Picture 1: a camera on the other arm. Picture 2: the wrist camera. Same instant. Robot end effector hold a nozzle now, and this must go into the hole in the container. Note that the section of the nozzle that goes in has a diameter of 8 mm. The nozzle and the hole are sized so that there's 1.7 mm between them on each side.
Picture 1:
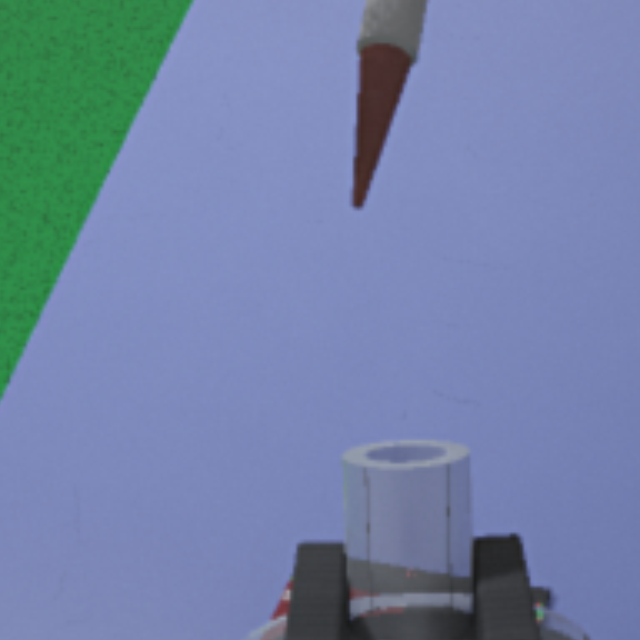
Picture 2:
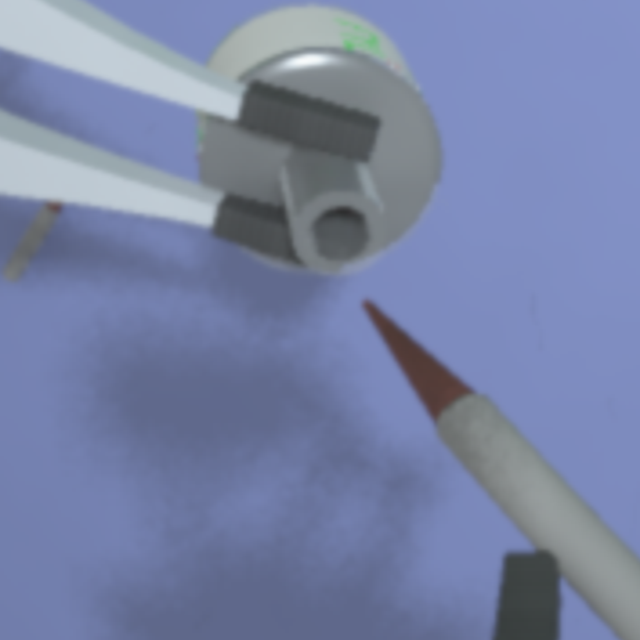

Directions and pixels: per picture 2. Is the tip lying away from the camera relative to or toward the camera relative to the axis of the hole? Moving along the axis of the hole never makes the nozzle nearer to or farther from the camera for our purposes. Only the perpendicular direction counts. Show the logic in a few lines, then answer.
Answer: Picture 2: tip at (365, 302), hole at (340, 234)
Picture 1: tip at (357, 206), hole at (406, 453)
Let g be the gap along the axis, d the offset away from picture 2's camera, and s the offset to the right in picture 2
s ≈ 0.9 mm
In picture 2 it looks 11.5 mm out along the axis: 0.46 g + 0.89 d = 11.5
In picture 1 it looks 34.1 mm out along the axis: 0.98 g + 0.1 d + 0.2 s = 34.1
Solving: g = 35.1 mm, d = -5.2 mm
Answer: Toward
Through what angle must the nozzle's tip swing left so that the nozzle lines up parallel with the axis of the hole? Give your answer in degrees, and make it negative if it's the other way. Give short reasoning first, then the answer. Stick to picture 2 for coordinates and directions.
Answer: Tip at (365, 302)
50 mm back along its center line: (566, 531)
If it were straight, that would be at (427, 498)
The difference has a component of 128.7 px right
At about 7.8 px/mm, that's 128.7 / 7.8 = 16.5 mm
Its tail end leans asin(16.5 / 50) = 19° that way, so its tip points left
Answer: -19
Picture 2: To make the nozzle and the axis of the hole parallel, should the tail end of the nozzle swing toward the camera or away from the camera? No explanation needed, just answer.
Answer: Toward
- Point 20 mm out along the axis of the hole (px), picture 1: (401, 314)
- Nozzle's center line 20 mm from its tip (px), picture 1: (380, 86)
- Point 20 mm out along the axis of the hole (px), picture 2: (355, 286)
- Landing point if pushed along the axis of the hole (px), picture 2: (337, 206)
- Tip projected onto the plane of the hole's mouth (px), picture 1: (366, 457)
